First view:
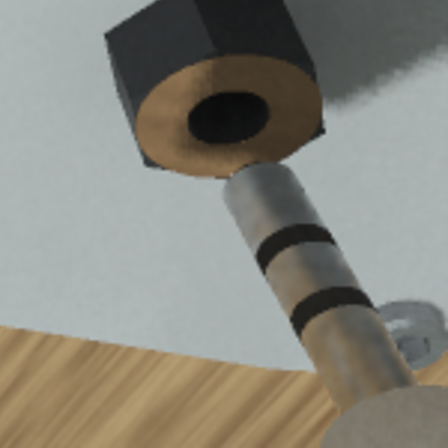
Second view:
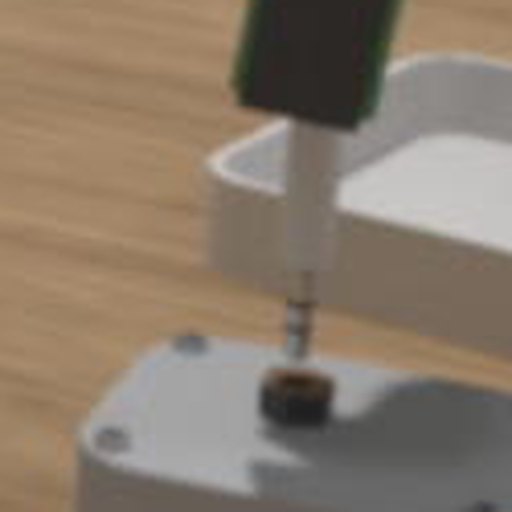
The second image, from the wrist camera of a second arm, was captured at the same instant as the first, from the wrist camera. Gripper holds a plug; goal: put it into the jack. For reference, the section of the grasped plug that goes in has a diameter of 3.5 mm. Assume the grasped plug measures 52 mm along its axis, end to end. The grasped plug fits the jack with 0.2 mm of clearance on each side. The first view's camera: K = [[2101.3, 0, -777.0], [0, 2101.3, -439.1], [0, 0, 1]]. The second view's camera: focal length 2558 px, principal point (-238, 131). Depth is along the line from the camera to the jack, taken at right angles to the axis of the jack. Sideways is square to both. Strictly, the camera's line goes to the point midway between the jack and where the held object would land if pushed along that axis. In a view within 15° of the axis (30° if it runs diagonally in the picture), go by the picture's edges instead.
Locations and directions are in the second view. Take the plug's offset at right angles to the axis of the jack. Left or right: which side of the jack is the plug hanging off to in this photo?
left

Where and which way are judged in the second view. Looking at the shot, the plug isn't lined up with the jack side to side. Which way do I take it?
Right

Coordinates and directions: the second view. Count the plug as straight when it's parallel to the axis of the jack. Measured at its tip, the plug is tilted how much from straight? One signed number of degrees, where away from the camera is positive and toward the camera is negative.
+6°

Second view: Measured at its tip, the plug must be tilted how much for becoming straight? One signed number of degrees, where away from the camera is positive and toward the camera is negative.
-6°
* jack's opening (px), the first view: (228, 117)
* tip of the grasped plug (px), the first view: (254, 179)
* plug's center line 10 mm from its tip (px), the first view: (354, 355)
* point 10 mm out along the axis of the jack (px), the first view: (300, 286)
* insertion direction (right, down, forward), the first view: [0.07, -0.55, 0.83]
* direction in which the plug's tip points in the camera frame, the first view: [-0.03, -0.53, 0.85]
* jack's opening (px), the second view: (298, 380)
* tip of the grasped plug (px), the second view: (294, 357)
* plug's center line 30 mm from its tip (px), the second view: (315, 141)
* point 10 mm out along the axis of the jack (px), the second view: (303, 307)
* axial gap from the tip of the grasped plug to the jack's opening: 3.3 mm
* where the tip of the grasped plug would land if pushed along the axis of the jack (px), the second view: (293, 381)
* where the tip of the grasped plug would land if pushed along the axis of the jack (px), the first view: (231, 126)
